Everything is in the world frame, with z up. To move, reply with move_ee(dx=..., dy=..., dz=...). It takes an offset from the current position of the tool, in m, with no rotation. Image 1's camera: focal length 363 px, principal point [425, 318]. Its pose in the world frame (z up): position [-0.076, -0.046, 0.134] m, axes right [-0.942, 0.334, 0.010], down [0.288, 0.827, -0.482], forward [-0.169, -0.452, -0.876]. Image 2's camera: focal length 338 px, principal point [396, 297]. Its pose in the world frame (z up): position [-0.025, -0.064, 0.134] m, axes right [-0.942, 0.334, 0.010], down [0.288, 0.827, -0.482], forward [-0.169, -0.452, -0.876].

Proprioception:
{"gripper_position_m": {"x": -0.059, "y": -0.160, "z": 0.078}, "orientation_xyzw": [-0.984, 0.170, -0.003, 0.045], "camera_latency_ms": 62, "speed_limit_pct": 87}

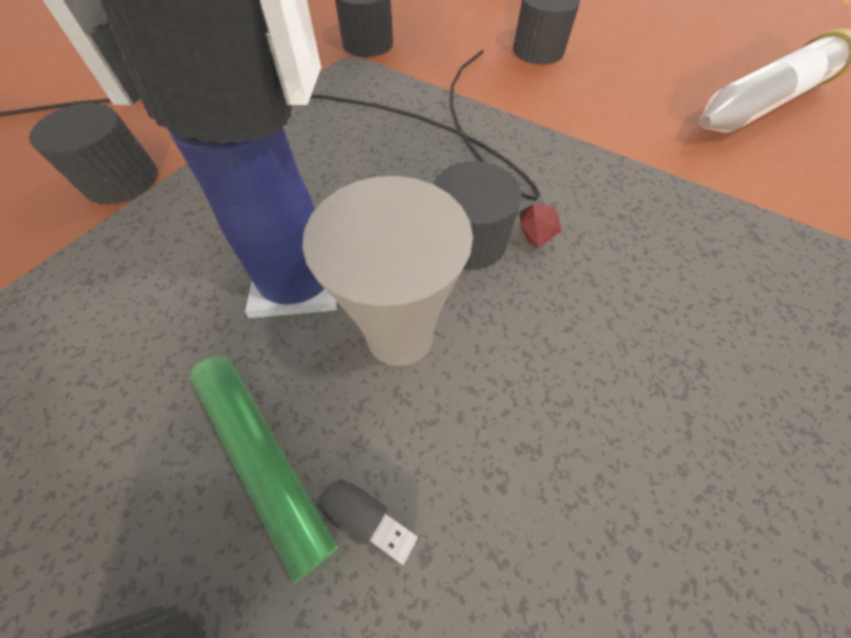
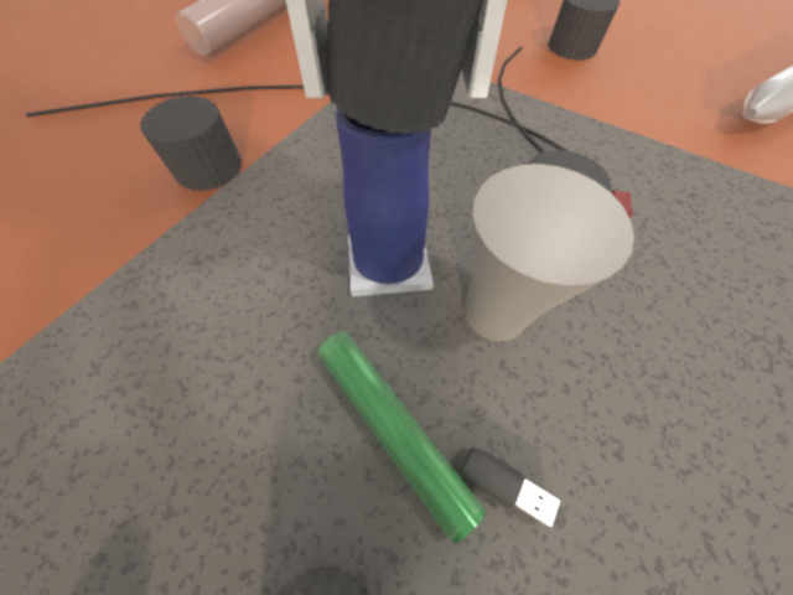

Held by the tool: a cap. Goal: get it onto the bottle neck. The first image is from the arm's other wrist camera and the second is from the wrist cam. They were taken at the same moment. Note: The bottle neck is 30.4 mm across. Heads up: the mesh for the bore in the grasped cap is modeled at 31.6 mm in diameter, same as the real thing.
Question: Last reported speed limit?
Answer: 87%
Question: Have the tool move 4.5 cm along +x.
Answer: move_ee(dx=0.045, dy=0.000, dz=0.000)
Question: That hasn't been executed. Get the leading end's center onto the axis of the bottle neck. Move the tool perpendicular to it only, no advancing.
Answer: move_ee(dx=0.001, dy=-0.001, dz=0.000)
